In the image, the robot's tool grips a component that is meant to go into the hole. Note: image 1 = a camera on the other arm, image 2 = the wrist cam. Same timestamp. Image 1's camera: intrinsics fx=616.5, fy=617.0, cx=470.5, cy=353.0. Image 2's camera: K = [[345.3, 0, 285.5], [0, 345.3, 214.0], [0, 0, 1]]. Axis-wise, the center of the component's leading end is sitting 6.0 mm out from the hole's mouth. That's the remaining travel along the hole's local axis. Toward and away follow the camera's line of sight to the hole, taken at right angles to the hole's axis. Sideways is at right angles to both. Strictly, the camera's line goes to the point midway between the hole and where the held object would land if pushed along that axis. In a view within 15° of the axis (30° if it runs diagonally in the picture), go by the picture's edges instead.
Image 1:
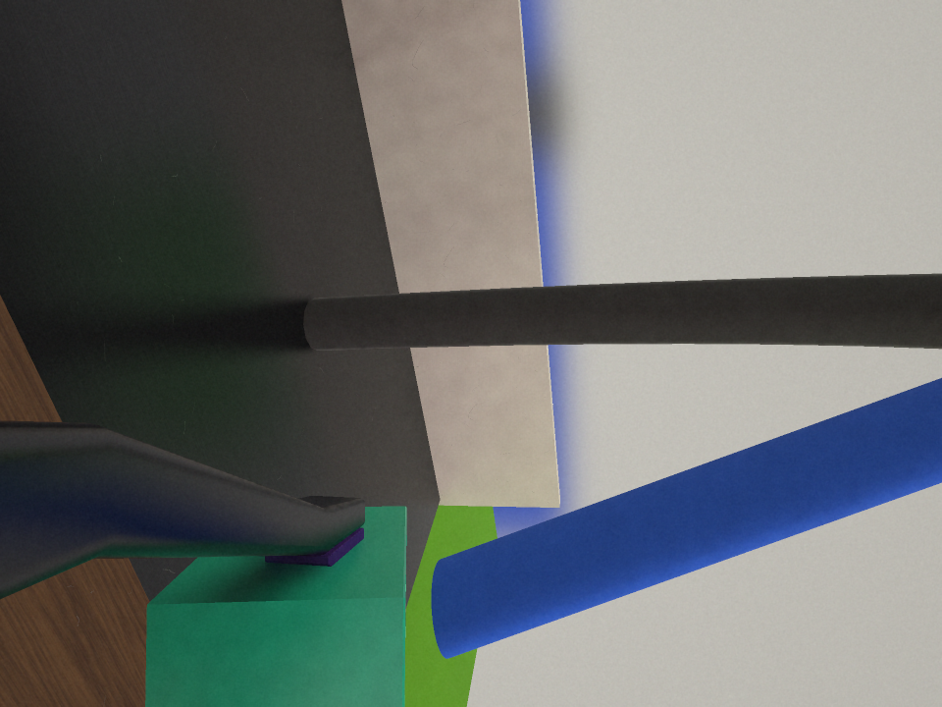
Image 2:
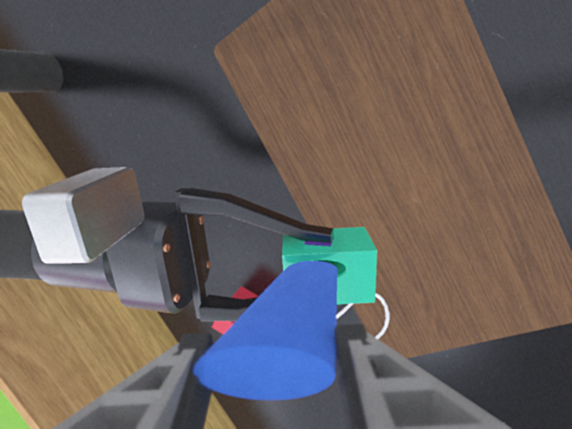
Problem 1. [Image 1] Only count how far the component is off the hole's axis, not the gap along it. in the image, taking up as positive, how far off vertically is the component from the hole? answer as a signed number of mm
+2 mm
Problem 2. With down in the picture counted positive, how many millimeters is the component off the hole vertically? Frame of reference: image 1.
-2 mm
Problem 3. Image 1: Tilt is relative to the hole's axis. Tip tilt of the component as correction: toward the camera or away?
As correction, the tip should be tilted 15° toward the camera.
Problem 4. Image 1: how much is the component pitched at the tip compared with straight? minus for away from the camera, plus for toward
-15°
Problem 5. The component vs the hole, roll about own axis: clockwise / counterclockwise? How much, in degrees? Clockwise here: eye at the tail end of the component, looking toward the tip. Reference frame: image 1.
counterclockwise, 1 degree
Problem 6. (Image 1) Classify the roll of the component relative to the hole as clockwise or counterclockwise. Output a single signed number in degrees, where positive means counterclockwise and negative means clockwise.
1
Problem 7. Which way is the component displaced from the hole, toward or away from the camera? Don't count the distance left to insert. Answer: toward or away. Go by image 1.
toward
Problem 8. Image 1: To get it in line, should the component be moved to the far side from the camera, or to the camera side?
To the far side from the camera, 6 mm.
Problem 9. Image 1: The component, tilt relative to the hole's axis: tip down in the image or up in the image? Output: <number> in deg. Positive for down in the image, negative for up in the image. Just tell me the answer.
16
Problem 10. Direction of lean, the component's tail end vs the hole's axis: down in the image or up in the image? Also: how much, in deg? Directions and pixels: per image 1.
up, 16 degrees
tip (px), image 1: [445, 603]
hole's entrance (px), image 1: [405, 615]
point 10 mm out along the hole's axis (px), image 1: [467, 613]
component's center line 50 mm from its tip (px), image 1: [755, 491]
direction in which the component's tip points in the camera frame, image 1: [-0.94, 0.35, 0.03]
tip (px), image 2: [311, 270]
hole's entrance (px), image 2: [319, 270]
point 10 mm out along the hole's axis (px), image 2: [321, 280]
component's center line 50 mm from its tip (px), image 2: [300, 292]
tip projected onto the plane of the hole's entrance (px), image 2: [310, 264]
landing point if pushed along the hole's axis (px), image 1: [405, 604]
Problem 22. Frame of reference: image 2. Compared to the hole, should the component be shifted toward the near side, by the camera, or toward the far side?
Toward the far side, 4 mm.
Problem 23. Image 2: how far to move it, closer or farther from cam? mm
farther, 4 mm
